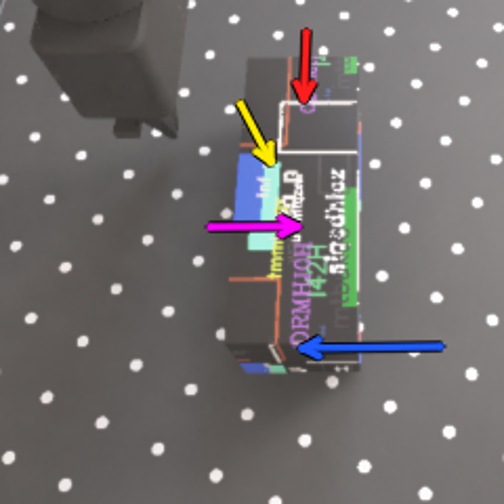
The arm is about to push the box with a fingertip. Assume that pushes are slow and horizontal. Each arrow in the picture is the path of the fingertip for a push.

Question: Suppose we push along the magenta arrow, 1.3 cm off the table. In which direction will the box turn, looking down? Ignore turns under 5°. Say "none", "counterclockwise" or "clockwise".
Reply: none
